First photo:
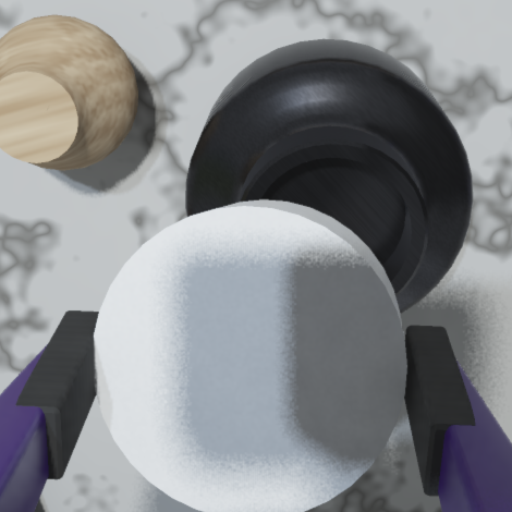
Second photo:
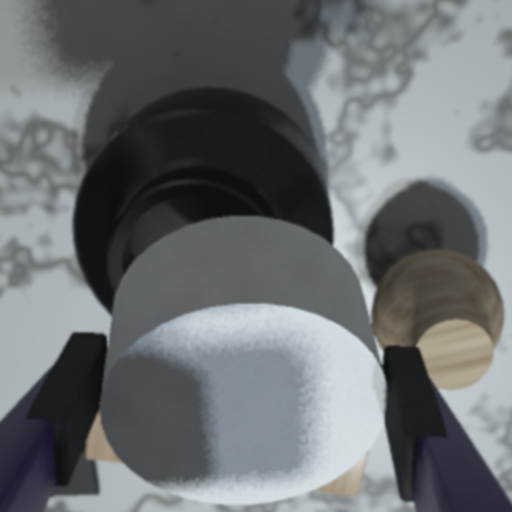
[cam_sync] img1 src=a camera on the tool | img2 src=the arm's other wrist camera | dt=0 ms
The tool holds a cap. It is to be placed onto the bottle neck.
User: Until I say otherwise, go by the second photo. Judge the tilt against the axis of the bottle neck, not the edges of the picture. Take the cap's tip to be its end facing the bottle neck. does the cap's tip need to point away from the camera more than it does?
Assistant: yes
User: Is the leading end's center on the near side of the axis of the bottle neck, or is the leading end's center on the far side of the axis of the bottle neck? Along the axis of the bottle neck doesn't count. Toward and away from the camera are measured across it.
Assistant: near side
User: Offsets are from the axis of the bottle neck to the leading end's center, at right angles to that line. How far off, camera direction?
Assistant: 6.0 mm too close to the camera.
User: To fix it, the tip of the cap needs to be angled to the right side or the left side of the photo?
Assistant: It needs to be angled to the right side.
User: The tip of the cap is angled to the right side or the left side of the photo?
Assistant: It is angled to the left side.
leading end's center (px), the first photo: (265, 334)
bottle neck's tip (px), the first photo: (331, 234)
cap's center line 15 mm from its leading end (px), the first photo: (252, 355)
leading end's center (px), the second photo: (240, 320)
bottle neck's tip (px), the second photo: (194, 266)
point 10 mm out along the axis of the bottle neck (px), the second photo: (189, 284)
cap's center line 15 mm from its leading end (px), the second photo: (243, 384)
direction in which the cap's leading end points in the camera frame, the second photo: [-0.07, -0.59, 0.80]
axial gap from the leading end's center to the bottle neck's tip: 34.7 mm
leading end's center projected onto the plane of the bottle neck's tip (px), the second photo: (248, 249)
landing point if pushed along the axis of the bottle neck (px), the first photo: (272, 252)
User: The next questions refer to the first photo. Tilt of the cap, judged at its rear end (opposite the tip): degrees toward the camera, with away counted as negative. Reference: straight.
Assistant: 16°
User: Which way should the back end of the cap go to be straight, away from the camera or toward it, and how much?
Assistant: Away from the camera, 16 degrees.
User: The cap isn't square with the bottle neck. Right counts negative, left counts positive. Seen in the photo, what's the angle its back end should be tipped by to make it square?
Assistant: -5°
